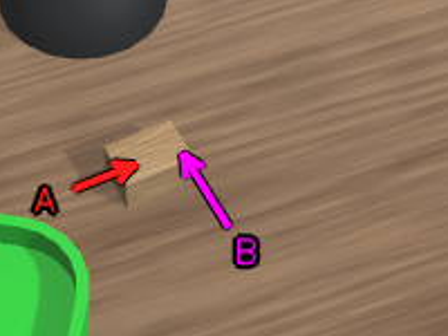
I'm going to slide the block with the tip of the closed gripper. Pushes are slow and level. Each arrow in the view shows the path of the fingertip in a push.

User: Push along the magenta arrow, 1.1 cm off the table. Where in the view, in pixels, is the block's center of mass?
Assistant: (149, 163)

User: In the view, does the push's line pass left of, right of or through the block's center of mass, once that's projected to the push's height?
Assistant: Right of it

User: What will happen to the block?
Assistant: It slides, and turns counterclockwise by about 45° (seen from above).
